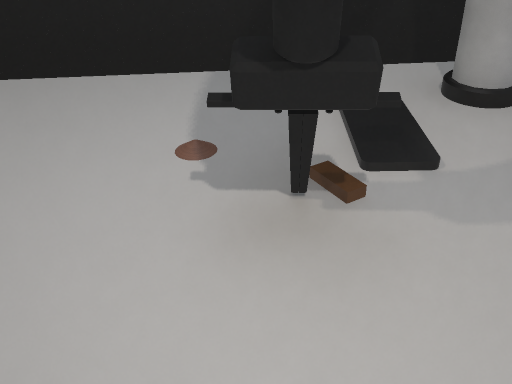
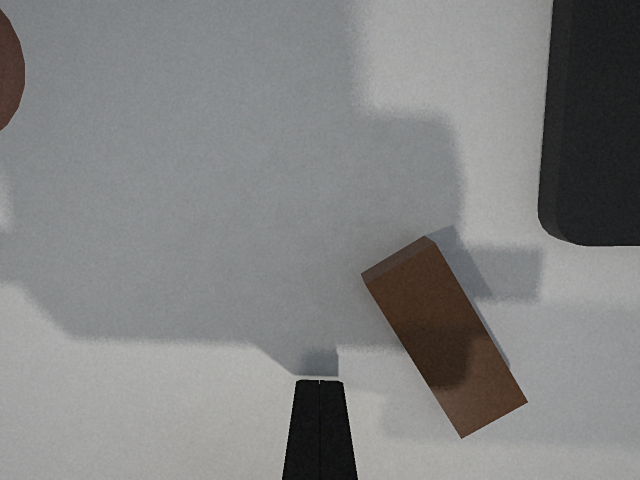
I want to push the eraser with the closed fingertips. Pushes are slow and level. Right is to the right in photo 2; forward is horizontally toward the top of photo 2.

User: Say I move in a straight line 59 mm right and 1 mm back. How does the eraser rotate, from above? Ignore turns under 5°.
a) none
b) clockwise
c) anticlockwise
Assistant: c

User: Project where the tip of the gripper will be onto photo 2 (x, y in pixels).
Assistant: [529, 386]

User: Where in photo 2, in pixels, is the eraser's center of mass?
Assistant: [442, 336]

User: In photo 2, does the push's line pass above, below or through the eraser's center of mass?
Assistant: Below it
